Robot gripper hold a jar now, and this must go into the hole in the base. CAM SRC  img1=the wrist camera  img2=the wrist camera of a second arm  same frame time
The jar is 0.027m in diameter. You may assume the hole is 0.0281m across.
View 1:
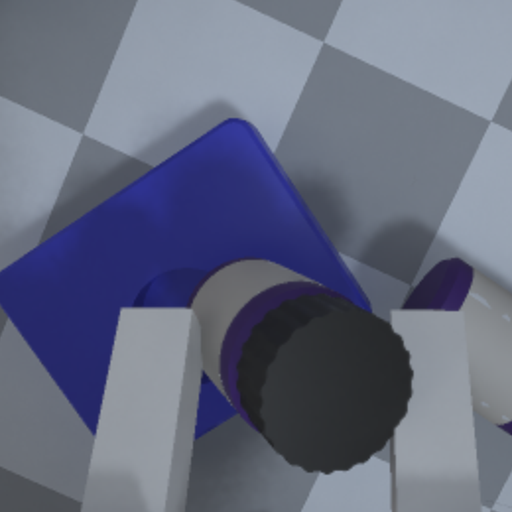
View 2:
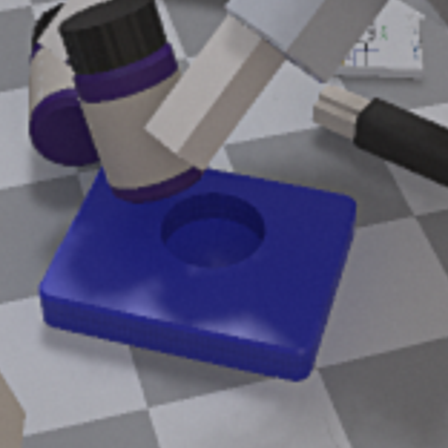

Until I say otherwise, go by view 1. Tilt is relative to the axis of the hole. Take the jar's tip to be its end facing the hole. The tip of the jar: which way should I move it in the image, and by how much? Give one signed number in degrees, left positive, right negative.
-26°
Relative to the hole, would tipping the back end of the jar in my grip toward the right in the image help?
No
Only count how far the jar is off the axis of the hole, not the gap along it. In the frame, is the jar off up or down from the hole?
up
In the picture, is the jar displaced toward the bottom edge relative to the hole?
No
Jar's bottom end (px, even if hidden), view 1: [243, 317]
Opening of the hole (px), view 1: [188, 327]
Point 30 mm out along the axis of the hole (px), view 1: [150, 368]
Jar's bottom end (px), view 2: [162, 182]
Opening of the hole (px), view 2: [212, 229]
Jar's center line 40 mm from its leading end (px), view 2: [116, 43]
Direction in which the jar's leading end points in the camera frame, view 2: [0.25, 0.87, 0.42]
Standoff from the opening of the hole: 9.8 mm
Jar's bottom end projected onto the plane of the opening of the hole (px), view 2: [164, 209]
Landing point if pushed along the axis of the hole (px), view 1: [250, 306]
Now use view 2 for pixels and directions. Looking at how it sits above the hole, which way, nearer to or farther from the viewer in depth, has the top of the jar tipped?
Away from the viewer
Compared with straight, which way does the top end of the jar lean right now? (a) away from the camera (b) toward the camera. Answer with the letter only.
a
